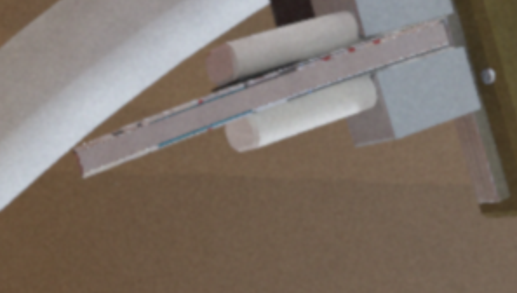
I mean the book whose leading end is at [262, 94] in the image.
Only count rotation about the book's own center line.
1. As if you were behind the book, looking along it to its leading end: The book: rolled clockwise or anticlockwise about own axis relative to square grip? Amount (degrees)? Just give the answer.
1.4 degrees clockwise
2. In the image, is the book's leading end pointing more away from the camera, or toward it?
Toward
